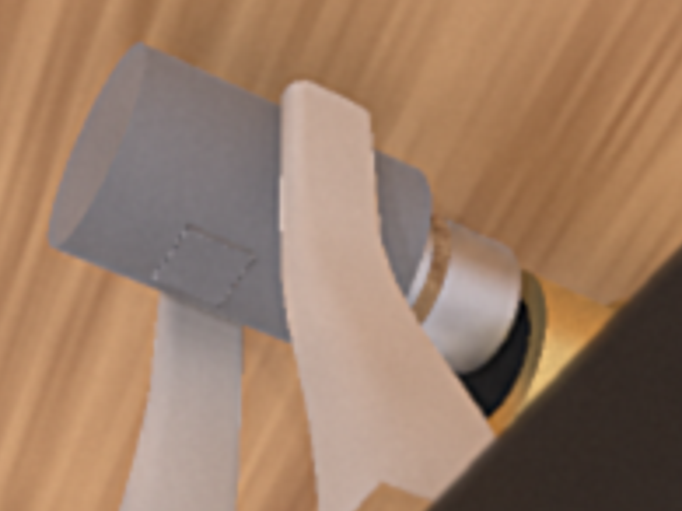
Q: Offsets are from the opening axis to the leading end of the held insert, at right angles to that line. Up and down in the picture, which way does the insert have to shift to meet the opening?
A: Down
